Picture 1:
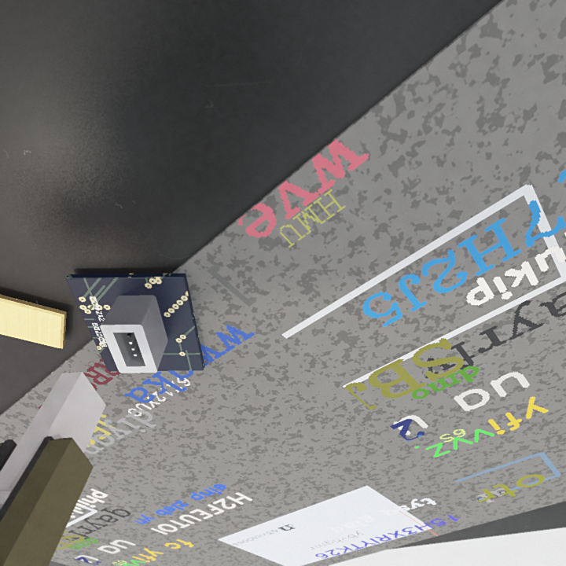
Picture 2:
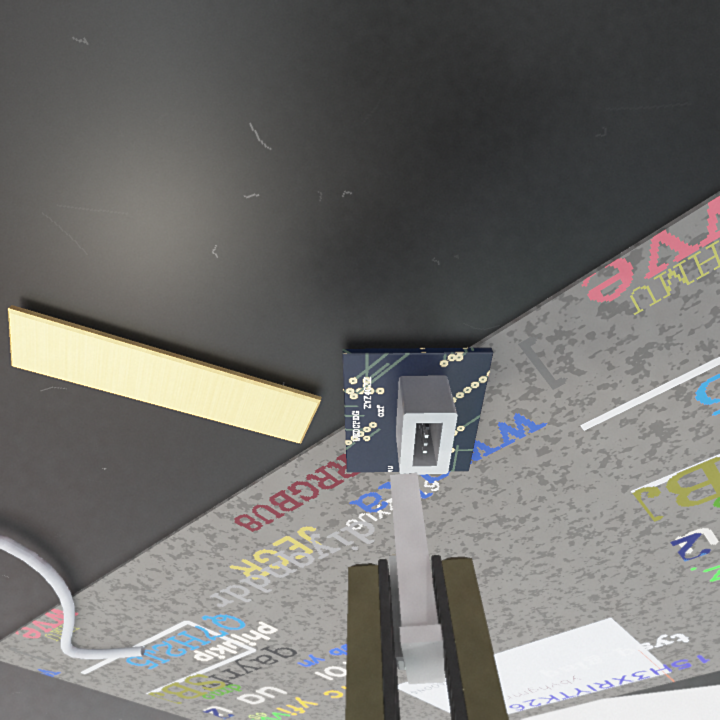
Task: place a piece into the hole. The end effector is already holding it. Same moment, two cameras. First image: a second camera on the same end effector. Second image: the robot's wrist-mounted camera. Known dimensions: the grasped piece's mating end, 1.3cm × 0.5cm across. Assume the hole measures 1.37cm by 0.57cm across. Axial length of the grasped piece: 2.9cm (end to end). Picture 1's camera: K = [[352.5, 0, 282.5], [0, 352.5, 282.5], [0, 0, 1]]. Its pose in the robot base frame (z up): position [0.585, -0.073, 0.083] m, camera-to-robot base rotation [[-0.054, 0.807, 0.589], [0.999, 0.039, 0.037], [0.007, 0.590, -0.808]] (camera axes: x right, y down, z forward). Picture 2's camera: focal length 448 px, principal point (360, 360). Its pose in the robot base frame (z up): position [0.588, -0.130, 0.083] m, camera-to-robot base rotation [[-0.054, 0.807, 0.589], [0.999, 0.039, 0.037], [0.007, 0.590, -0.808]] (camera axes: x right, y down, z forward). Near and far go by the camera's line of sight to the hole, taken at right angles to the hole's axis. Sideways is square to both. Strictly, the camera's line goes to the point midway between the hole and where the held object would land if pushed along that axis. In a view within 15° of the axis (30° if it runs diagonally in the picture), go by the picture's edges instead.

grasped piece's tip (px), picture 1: (85, 388)
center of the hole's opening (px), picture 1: (130, 350)
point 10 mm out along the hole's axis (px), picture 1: (116, 379)
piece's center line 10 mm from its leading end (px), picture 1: (65, 426)
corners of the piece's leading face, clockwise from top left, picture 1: (62, 372), (82, 370), (106, 403), (87, 405)
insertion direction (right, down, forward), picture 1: [-0.01, -0.59, 0.81]
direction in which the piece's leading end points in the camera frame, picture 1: [-0.01, -0.59, 0.81]
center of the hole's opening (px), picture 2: (427, 445)
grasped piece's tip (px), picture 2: (406, 494)
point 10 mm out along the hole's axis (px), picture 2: (433, 482)
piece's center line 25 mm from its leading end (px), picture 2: (421, 635)
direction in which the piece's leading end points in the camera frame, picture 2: [-0.01, -0.59, 0.81]
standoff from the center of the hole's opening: 14 mm
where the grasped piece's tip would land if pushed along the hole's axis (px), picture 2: (400, 441)
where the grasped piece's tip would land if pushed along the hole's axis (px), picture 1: (107, 347)
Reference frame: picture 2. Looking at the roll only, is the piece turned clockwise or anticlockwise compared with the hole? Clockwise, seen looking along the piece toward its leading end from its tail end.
anticlockwise
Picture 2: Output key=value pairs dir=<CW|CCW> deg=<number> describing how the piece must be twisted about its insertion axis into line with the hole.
dir=CW deg=7
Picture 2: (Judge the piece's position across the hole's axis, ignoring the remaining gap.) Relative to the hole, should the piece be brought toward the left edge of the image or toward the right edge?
It should be brought toward the right edge.
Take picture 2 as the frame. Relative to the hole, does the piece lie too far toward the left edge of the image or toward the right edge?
It lies too far toward the left edge.
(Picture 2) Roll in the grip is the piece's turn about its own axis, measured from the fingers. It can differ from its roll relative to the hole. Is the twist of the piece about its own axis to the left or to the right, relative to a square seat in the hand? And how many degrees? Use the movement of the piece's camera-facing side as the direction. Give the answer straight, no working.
left, 1 deg
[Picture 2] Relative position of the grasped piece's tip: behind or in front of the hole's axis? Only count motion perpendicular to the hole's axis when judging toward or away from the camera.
in front
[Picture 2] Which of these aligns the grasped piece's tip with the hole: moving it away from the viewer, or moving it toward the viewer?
away
